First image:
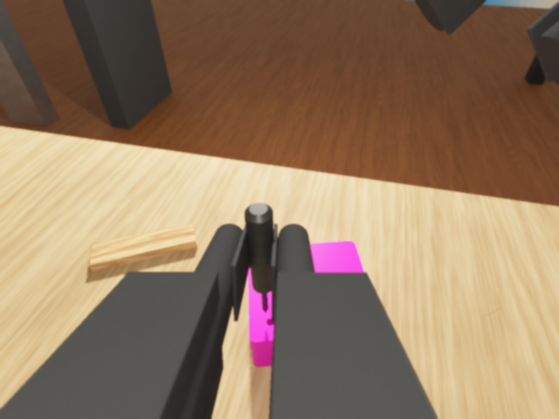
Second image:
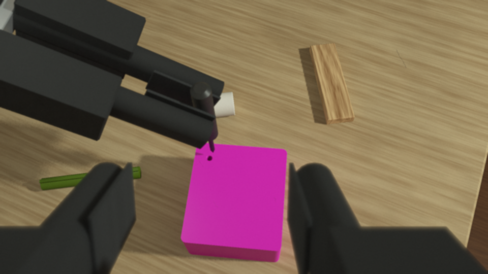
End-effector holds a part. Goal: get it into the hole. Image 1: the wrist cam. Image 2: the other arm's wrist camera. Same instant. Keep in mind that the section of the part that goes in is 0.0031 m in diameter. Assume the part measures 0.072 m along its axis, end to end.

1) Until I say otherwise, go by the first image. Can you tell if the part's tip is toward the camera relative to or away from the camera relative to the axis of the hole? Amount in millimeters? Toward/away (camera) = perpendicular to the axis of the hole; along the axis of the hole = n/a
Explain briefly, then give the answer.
The first image: tip at (265, 312), hole at (270, 321)
The second image: tip at (213, 152), hole at (209, 158)
Let g be the gap along the axis, d the offset away from the first image's camera, and s the offset to the right in the first image
s ≈ -2.0 mm
In the first image it looks 4.4 mm out along the axis: 0.47 g + 0.88 d + 0.01 s = 4.4
In the second image it looks 3.0 mm out along the axis: 0.44 g - 0.29 d - 0.85 s = 3.0
Solving: g = 4.6 mm, d = 2.5 mm
=> 2.5 mm away
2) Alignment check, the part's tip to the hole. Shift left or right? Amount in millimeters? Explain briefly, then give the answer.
Tip at (265, 312), hole at (270, 321)
Gap along the axis ≈ 4.6 mm
Pushed straight in, it lands at (266, 317)
Its miss has a component of 4.0 px left
Scale that way ≈ 1.99 px/mm
Offset = 4.0 / 1.99 = 2.0 mm
=> 2.0 mm right
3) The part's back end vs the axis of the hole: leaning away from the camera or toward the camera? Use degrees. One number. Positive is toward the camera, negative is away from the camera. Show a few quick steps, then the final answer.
If it were straight, the part would be seen about 30° from end-on
It's seen about 30° from end-on
Its back end leans 30 - 30 = 0°
=> 0
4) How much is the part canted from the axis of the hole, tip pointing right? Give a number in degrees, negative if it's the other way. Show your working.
Tip at (265, 312)
50 mm back along its center line: (261, 248)
If it were straight, that would be at (261, 248)
The difference has a component of 0.0 px left
At about 2.52 px/mm, that's 0.0 / 2.52 = 0.0 mm
Its back end leans asin(0.0 / 50) = 0° that way
=> 0
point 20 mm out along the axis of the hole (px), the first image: (269, 300)
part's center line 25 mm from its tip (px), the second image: (209, 133)
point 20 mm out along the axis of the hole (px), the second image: (206, 143)
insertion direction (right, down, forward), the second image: [0.03, 0.47, 0.88]
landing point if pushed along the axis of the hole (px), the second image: (213, 155)
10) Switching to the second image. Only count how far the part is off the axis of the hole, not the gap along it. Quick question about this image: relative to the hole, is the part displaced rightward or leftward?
It's displaced rightward.
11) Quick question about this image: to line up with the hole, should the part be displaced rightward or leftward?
It should be displaced leftward.
